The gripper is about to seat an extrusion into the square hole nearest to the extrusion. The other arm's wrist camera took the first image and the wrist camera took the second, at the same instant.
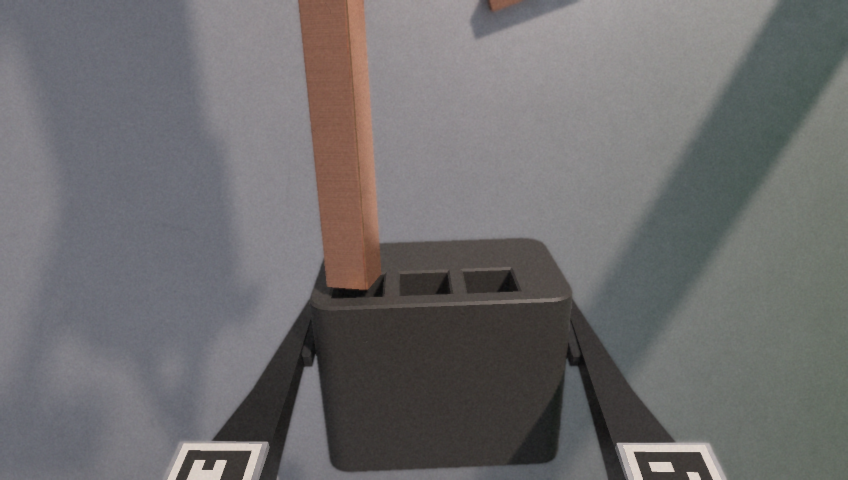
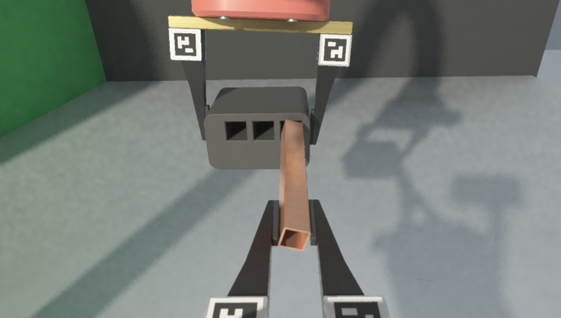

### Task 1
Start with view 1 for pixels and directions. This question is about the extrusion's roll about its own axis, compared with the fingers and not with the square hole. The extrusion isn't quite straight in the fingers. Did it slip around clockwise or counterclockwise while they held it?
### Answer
It slipped around clockwise, 16 degrees.
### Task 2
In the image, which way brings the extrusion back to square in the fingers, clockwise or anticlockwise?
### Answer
anticlockwise
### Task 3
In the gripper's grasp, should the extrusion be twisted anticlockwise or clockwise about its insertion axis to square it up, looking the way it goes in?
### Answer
Anticlockwise
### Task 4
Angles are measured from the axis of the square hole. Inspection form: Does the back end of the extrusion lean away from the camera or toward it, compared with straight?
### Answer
The back end leans 4° away from the camera.
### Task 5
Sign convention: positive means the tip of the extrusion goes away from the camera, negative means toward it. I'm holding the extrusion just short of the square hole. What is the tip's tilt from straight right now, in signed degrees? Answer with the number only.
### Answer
-4
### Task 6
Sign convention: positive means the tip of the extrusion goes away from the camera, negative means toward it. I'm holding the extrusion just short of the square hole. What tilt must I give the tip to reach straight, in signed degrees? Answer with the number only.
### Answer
4
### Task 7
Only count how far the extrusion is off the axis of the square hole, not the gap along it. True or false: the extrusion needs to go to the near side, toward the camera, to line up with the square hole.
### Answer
False
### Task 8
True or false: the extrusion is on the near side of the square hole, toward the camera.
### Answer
True
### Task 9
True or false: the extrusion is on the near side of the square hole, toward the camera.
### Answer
True
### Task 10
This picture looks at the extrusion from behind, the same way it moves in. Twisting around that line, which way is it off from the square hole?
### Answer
Clockwise.
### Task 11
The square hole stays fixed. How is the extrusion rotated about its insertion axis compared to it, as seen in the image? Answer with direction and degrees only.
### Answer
clockwise 16 degrees
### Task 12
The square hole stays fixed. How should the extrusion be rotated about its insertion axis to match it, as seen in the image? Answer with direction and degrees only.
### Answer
counterclockwise 16 degrees
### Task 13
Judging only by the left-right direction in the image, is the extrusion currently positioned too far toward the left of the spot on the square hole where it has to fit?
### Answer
Yes
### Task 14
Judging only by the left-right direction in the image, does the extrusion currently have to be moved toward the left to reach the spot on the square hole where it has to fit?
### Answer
No
